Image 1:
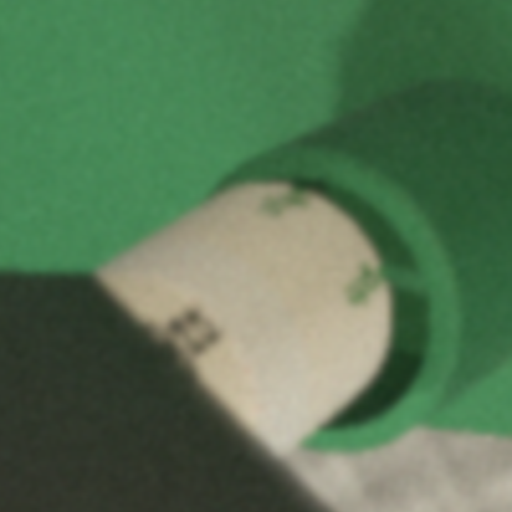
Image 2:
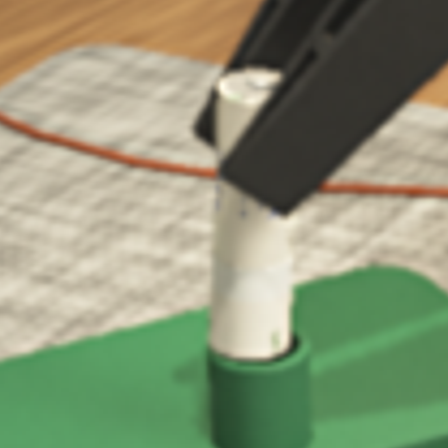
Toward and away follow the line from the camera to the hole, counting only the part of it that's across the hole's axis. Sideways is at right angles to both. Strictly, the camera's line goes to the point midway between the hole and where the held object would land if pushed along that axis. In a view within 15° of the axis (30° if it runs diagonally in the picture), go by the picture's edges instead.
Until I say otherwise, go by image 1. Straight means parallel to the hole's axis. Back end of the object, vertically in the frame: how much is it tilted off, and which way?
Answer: 3°, down

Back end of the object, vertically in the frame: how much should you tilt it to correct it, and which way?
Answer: 3°, up

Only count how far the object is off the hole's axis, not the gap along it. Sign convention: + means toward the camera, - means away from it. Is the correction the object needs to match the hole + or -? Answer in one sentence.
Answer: The correction is +.

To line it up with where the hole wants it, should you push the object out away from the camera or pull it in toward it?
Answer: Pull in

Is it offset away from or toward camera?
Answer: Away

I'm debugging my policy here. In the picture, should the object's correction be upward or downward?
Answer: Downward

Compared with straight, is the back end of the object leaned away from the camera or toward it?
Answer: Toward the camera

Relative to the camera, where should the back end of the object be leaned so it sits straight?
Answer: Away from the camera

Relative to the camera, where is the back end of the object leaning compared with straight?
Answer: Toward the camera
